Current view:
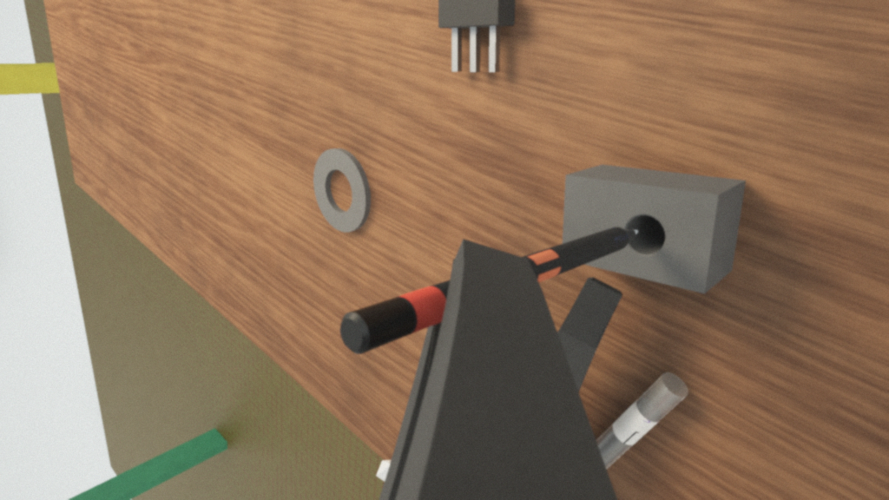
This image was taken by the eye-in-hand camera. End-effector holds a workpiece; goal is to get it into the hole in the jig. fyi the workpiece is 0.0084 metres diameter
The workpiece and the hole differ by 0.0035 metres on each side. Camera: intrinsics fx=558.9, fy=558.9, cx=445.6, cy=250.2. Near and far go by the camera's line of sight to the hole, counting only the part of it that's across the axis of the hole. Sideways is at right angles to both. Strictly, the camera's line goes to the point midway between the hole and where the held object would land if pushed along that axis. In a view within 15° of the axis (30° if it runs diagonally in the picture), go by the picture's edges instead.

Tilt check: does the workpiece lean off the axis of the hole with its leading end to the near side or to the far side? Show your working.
If it were straight, the workpiece would be seen about 28° from end-on
It's seen about 23° from end-on
Its tail end leans 28 - 23 = 5° to the near side, so its leading end points to the far side
So: far side

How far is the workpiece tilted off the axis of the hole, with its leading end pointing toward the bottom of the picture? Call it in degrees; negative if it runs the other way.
3

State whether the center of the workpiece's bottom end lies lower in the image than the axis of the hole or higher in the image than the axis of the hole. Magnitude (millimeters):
2.7 mm higher
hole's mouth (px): (644, 235)
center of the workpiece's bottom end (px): (637, 231)
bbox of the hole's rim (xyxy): [625, 215, 664, 254]
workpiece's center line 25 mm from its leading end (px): (609, 241)
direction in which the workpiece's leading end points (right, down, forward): [0.64, -0.17, 0.75]
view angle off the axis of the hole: 27°
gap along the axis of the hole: 2.1 mm
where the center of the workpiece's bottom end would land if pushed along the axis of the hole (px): (639, 230)
